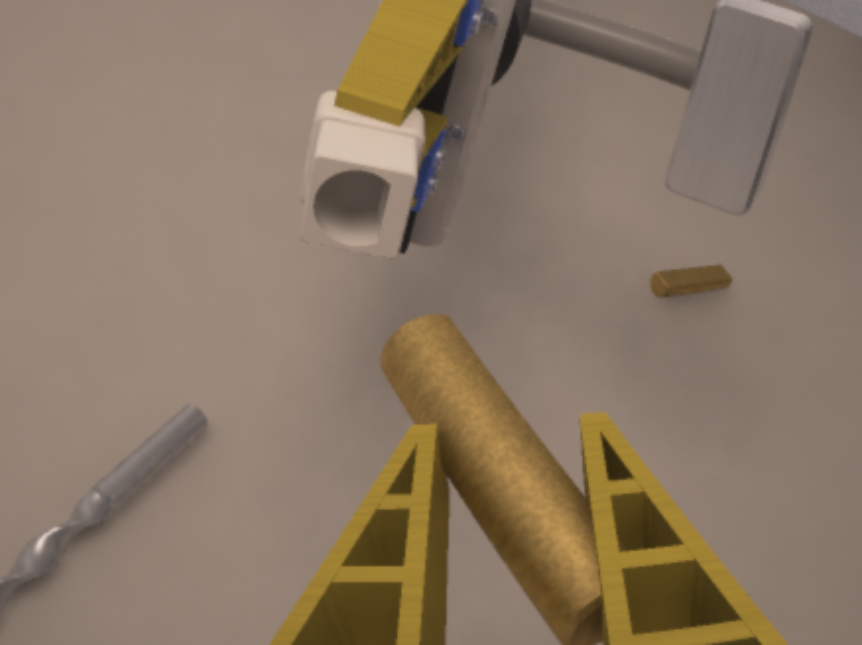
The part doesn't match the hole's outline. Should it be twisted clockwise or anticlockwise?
clockwise
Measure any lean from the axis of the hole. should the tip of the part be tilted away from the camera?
yes
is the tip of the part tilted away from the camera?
no
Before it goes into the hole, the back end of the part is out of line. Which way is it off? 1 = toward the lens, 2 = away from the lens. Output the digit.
2
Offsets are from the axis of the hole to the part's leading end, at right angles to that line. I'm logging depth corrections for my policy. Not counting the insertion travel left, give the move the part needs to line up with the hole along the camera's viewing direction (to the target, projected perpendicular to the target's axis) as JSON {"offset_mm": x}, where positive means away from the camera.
{"offset_mm": -5.6}
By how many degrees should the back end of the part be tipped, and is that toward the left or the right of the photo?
23°, toward the left.
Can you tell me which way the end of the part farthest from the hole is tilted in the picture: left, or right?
Right
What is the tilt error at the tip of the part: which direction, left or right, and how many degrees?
Left, 23°
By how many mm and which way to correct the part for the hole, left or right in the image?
10.9 mm left
